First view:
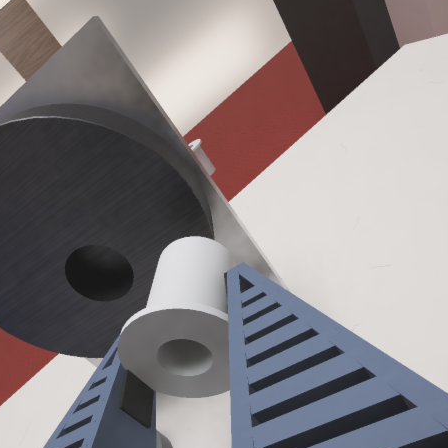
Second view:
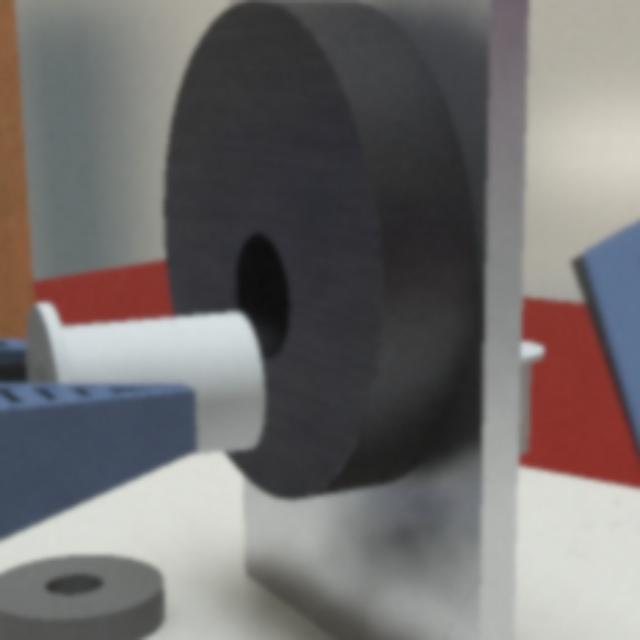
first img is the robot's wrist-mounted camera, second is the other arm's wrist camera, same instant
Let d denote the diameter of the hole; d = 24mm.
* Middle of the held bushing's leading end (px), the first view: (196, 269)
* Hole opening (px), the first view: (99, 274)
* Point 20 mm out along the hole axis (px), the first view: (87, 310)
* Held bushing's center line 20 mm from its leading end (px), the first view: (190, 319)
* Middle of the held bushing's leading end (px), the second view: (242, 380)
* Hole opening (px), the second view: (261, 296)
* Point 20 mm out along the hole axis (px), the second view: (164, 306)
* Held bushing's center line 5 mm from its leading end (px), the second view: (212, 383)
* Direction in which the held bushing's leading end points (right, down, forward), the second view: [0.93, -0.11, 0.34]
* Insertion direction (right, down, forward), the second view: [0.89, -0.13, 0.45]
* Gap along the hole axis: 22 mm
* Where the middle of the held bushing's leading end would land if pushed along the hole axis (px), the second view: (358, 366)
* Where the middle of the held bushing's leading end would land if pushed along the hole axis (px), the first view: (196, 233)

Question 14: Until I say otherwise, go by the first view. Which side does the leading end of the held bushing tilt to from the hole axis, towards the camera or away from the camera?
Towards

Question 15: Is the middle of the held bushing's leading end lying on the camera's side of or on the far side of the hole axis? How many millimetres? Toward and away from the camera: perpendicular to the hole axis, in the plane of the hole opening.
23 mm to the camera's side

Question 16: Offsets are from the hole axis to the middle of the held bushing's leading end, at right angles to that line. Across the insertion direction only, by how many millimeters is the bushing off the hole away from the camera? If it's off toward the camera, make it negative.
-23 mm

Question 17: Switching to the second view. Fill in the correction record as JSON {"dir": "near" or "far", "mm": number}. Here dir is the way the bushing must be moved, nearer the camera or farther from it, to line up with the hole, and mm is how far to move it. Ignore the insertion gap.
{"dir": "far", "mm": 35}
